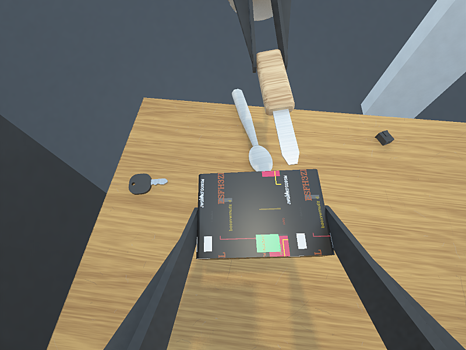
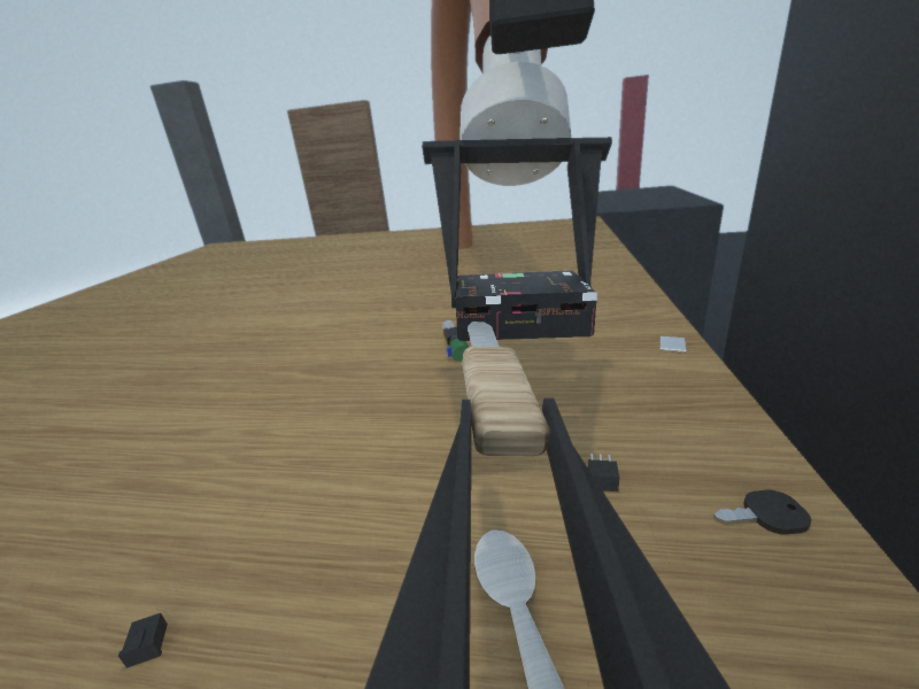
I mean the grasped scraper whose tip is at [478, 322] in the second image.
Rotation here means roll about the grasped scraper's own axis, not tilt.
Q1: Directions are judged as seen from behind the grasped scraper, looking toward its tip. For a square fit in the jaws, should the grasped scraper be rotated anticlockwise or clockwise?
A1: Anticlockwise
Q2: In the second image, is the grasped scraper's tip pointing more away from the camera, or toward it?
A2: Away
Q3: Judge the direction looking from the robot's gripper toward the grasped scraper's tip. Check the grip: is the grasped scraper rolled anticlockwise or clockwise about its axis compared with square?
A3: Clockwise
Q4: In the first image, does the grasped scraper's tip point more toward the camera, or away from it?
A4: Toward
